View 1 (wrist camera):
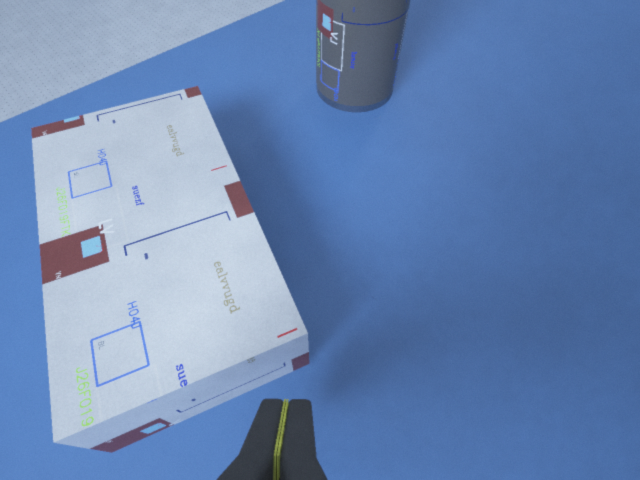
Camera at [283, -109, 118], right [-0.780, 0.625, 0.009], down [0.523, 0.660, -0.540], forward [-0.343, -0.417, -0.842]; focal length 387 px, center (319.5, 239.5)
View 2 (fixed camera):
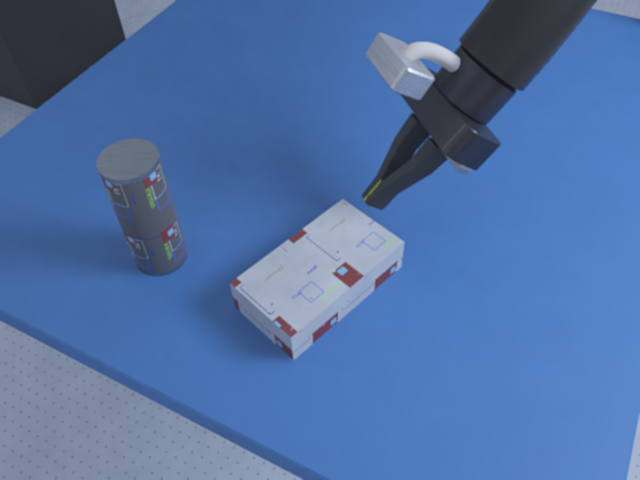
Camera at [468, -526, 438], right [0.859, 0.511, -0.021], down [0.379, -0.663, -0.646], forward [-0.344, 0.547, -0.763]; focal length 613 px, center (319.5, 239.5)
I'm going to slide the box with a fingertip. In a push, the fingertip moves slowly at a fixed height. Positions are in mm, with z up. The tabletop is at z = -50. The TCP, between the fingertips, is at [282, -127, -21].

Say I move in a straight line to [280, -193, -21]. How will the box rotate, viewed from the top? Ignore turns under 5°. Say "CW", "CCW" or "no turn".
no turn

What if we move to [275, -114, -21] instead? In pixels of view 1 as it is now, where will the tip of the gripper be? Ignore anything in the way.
[327, 454]

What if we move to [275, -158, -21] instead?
[250, 345]

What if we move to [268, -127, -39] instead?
[319, 413]

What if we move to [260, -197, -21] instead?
[229, 251]

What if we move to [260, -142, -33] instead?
[311, 365]

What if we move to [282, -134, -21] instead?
[272, 414]

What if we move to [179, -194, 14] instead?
[386, 107]
